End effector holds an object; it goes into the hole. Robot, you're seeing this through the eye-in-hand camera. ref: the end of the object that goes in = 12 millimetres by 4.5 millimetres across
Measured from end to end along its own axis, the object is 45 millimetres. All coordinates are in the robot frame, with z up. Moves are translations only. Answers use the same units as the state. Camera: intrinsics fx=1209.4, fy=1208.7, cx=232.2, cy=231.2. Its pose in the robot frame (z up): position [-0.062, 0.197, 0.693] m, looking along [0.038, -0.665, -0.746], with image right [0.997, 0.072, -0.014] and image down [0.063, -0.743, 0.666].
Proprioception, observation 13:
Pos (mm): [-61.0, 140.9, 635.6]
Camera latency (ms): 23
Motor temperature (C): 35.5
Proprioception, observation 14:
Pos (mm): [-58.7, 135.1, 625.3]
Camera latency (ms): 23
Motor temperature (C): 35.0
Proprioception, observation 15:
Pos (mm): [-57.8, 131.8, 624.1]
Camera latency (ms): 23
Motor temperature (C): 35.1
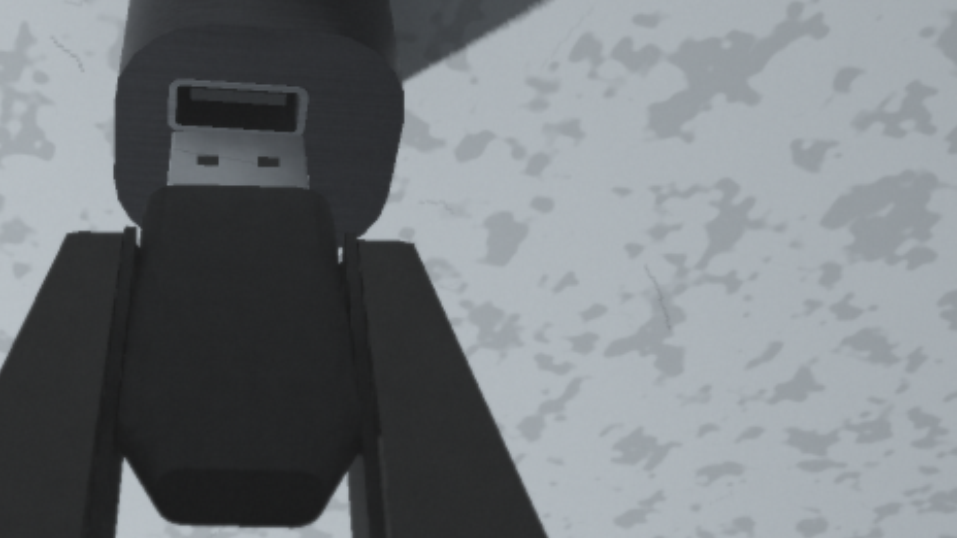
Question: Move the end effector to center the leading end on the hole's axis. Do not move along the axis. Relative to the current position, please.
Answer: [0.1, -3.1, 0.0]
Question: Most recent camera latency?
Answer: 23 ms
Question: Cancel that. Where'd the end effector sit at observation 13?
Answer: [-61.0, 140.9, 635.6]
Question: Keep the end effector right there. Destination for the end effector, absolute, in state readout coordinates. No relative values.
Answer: [-57.8, 131.8, 624.1]
